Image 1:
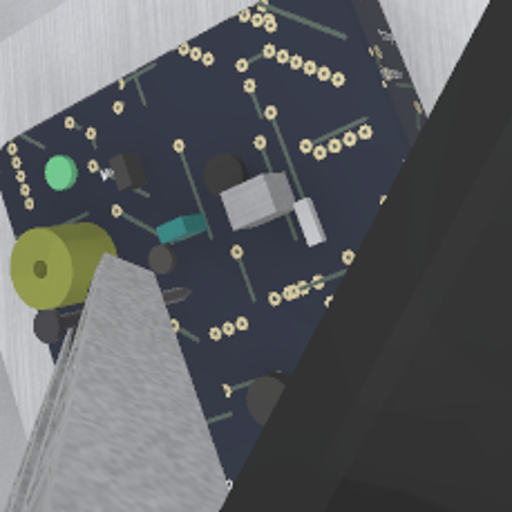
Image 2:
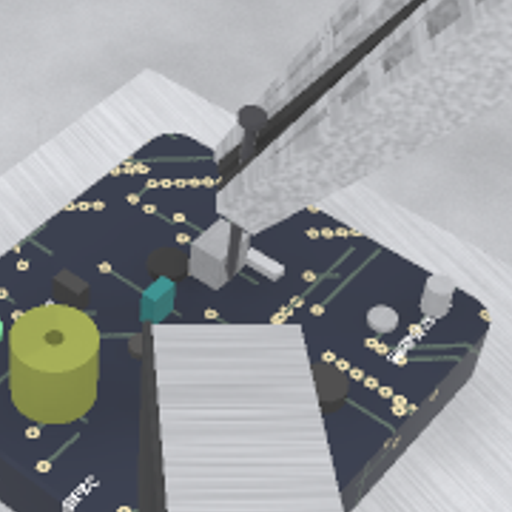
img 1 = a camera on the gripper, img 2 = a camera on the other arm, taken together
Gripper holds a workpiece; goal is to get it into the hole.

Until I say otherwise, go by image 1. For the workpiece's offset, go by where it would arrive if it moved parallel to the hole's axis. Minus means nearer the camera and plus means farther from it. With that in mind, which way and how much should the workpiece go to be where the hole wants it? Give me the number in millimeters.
+27.4 mm

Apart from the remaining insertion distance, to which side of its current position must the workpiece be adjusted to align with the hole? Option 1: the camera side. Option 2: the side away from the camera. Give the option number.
2

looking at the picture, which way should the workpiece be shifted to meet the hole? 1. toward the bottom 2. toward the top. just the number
2

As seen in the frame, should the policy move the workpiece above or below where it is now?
Above

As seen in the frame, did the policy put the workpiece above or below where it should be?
Below
